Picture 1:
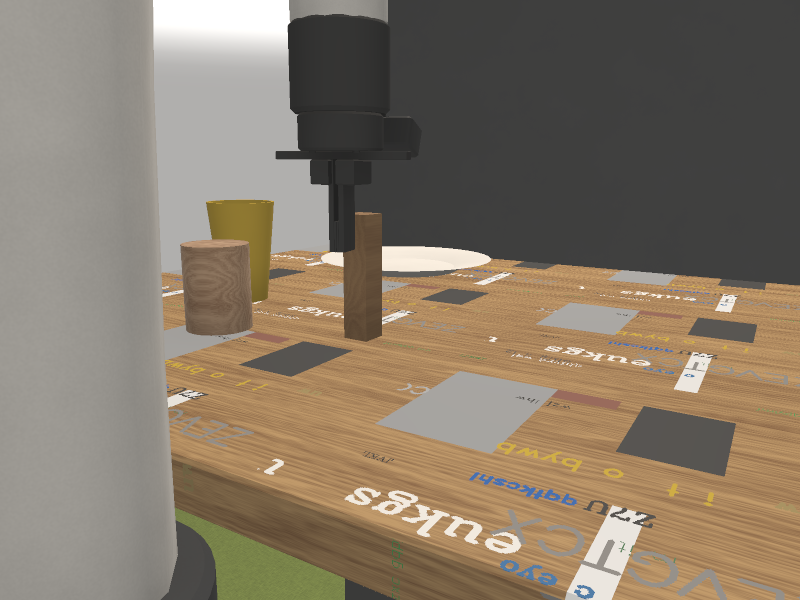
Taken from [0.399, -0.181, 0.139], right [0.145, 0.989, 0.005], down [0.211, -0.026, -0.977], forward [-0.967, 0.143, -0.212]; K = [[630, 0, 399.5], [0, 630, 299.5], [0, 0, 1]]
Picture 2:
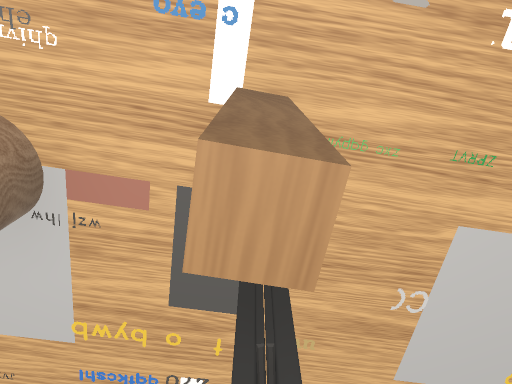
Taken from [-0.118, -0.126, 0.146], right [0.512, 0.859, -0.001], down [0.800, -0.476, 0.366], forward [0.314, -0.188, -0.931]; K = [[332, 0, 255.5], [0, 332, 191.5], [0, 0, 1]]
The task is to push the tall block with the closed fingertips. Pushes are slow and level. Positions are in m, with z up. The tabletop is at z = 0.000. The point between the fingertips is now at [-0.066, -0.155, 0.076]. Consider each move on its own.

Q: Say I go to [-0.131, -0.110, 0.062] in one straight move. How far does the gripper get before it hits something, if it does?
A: About 0.015 m

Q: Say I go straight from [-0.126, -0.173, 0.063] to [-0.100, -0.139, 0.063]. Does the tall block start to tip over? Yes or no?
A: Yes

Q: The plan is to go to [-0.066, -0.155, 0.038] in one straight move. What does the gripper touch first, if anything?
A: Nothing
